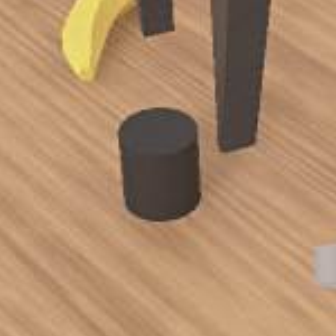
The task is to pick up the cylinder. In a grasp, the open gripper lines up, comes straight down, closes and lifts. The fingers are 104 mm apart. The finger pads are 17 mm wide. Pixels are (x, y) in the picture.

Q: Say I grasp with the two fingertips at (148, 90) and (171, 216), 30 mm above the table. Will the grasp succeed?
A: Yes.
